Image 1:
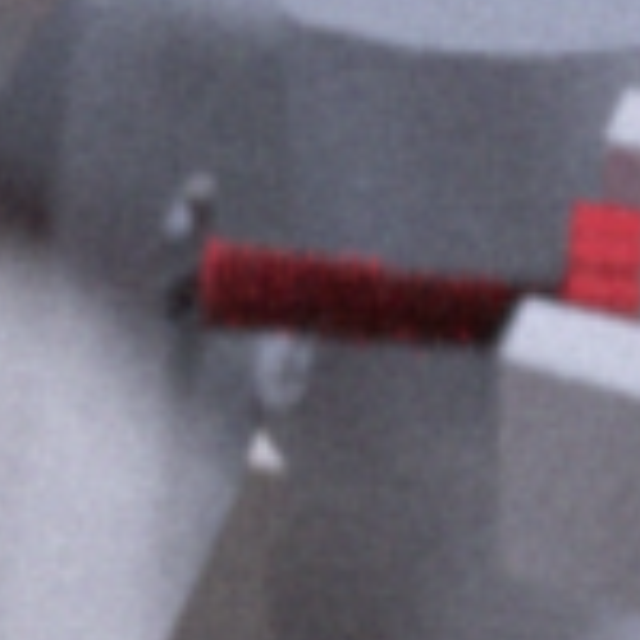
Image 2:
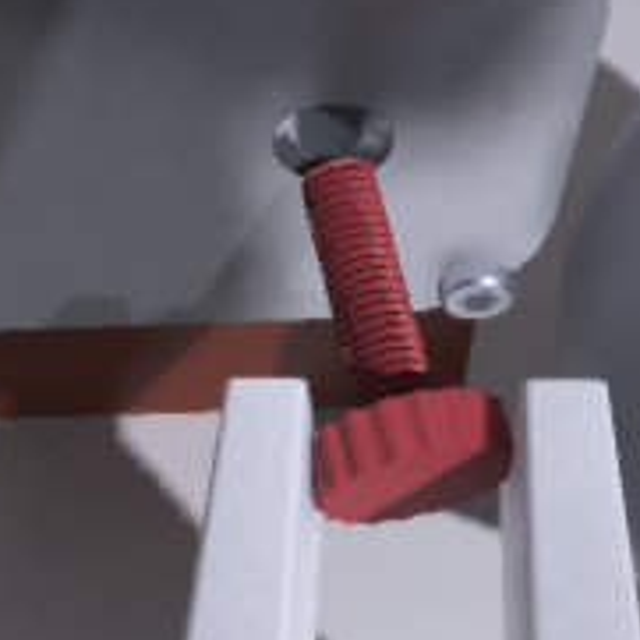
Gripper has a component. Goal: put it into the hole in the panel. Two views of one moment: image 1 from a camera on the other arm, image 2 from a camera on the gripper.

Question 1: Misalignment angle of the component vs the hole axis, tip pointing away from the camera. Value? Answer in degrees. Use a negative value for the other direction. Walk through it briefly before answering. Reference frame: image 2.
If it were straight, the component would be seen about 53° from end-on
It's seen about 57° from end-on
Its back end leans 57 - 53 = 4° further from the camera, so its tip points nearer to the camera
So: -4

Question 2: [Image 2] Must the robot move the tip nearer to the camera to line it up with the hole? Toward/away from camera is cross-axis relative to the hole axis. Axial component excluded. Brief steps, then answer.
Image 2: tip at (337, 179), hole at (333, 144)
Image 1: tip at (207, 287), hole at (188, 248)
Let g be the gap along the axis, d the offset away from image 2's camera, and s the offset to the right in image 2
s ≈ 0.2 mm
In image 2 it looks 2.6 mm out along the axis: 0.79 g + 0.62 d = 2.6
In image 1 it looks 2.1 mm across the axis (down is positive): 0.72 d - 0.69 s = 2.1
Solving: g = 0.9 mm, d = 3.1 mm
So: yes

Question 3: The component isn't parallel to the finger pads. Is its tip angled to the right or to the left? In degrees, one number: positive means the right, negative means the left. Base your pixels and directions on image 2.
-15

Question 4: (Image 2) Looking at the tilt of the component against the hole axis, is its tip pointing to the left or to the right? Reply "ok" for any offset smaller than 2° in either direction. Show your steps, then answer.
Tip at (337, 179)
20 mm back along its center line: (398, 412)
If it were straight, that would be at (343, 413)
The difference has a component of 56.0 px to the right
At about 14.15 px/mm, that's 56.0 / 14.15 = 4.0 mm
Its back end leans asin(4.0 / 20) = 12° that way, so its tip points to the left
So: left

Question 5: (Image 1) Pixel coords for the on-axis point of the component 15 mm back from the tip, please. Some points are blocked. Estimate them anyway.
(453, 311)

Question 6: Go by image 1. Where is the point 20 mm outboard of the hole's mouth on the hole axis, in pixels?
(511, 312)

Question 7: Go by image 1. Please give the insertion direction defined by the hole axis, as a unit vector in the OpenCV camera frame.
[-0.94, -0.21, 0.27]

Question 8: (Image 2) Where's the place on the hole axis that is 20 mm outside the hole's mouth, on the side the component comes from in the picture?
(338, 382)

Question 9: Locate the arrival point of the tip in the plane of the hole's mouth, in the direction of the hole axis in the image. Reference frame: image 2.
(336, 169)

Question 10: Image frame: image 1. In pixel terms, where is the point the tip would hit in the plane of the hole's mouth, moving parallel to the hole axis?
(193, 284)
